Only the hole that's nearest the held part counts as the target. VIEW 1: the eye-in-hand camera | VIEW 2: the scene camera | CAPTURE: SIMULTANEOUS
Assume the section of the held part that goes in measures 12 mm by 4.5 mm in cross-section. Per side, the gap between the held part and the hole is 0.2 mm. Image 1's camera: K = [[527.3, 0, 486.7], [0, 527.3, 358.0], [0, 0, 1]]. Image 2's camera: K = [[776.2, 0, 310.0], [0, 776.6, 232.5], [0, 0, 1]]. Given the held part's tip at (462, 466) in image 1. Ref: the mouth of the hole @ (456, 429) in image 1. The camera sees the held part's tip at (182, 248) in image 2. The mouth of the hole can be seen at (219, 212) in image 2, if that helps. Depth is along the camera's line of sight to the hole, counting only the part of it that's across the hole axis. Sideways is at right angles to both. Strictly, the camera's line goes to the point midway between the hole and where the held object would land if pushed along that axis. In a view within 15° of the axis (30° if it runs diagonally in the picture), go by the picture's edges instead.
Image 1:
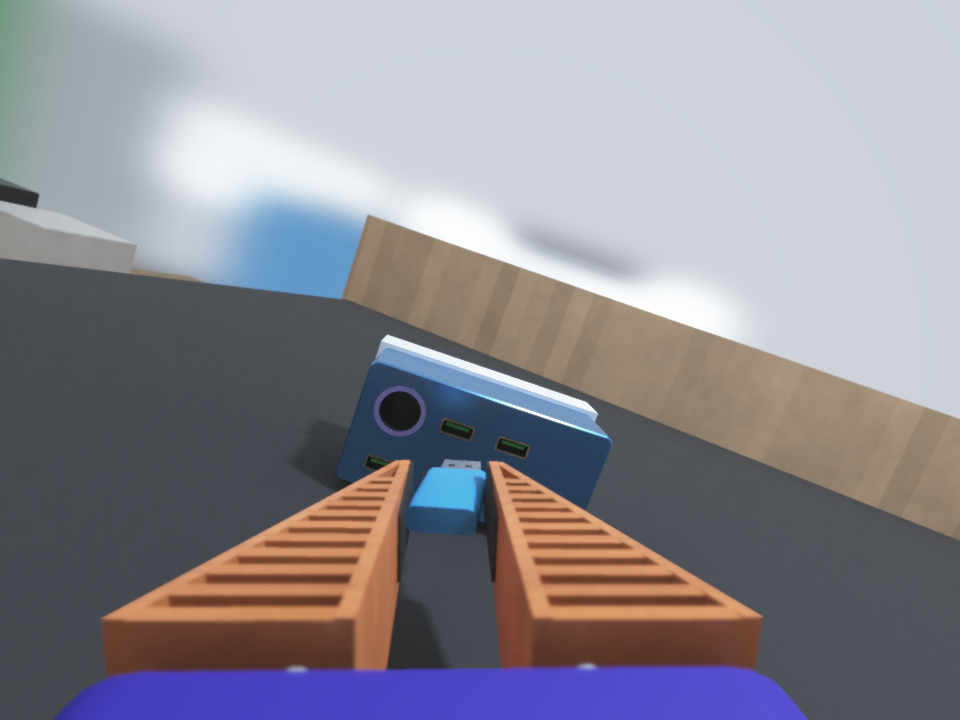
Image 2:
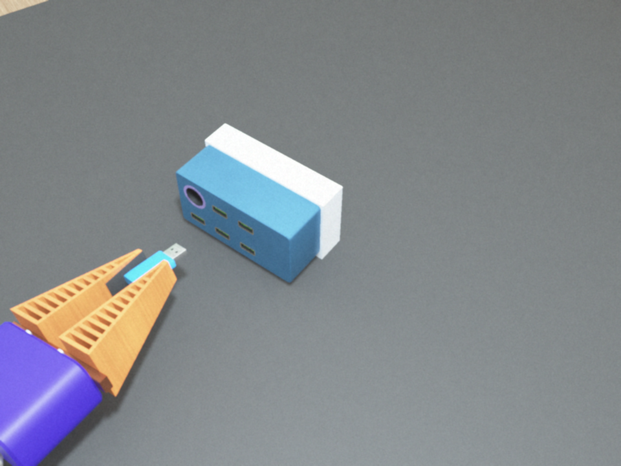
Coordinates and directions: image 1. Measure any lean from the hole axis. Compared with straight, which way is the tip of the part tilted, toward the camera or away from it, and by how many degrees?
Away from the camera, 3°

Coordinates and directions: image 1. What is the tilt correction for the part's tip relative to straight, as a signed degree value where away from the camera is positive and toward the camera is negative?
-3°

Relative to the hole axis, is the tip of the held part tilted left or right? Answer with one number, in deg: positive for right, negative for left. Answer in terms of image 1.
8

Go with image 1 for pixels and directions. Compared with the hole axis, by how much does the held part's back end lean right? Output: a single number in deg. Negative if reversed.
-8

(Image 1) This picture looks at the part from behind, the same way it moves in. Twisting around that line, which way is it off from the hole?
Counterclockwise.

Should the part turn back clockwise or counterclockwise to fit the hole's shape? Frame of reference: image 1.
clockwise

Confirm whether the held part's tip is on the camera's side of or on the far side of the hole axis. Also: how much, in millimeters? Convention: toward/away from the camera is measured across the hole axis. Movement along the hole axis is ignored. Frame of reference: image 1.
0.1 mm to the far side
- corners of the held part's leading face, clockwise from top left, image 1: (444, 459), (481, 461), (480, 474), (444, 472)
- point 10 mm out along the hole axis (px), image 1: (457, 437)
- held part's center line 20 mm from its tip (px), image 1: (453, 488)
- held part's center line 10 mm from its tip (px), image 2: (170, 256)
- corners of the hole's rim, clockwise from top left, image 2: (212, 205), (226, 213), (226, 218), (213, 210)
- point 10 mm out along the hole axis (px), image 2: (210, 220)
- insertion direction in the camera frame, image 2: [0.60, -0.61, 0.52]
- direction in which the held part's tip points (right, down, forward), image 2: [0.71, -0.54, 0.45]
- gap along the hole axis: 40.5 mm
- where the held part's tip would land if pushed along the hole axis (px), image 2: (221, 212)
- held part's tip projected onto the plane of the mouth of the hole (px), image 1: (461, 429)

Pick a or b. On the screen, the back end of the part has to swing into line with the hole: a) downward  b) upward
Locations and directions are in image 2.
a

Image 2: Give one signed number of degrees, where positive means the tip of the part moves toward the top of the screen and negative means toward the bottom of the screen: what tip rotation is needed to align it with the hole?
7
